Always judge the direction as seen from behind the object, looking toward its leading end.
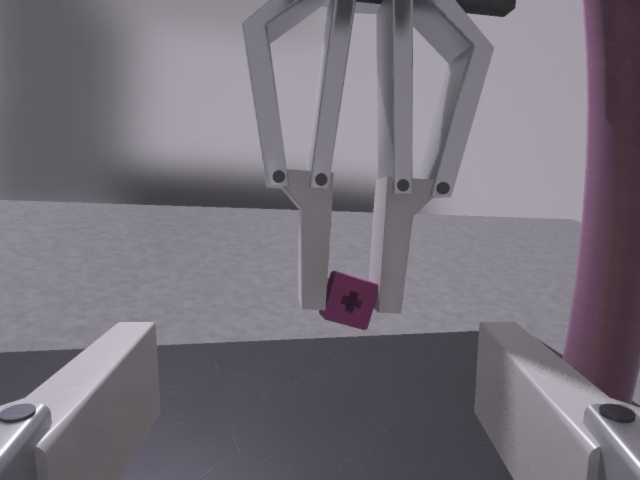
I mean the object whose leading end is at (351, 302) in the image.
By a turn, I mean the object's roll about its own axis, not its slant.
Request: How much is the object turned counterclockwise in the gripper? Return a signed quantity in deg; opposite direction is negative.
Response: 13.3
